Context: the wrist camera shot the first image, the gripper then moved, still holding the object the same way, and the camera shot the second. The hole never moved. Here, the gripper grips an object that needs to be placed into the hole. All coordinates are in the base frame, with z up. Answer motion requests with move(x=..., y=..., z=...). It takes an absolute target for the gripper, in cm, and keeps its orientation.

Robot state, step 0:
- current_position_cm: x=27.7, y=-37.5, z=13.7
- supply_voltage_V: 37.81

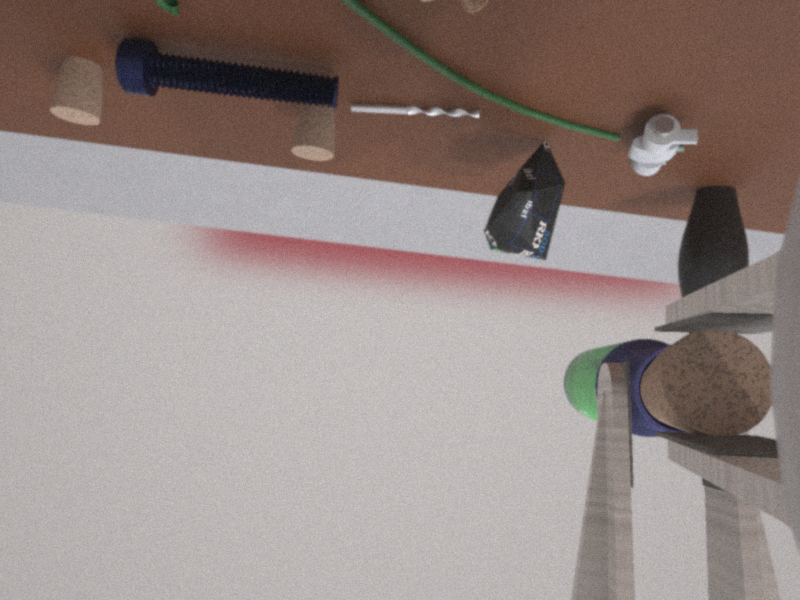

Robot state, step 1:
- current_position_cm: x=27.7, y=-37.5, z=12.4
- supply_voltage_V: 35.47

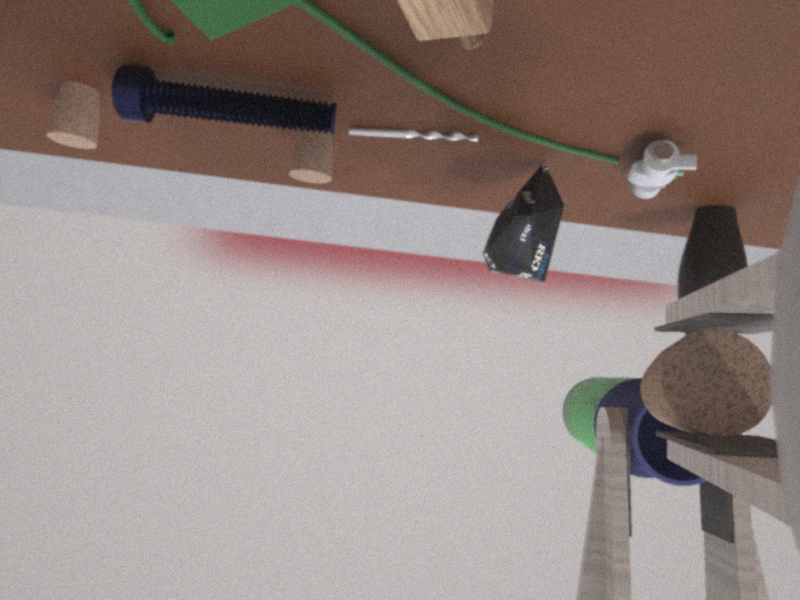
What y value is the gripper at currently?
-37.5 cm

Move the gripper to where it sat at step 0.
move(x=27.7, y=-37.5, z=13.7)
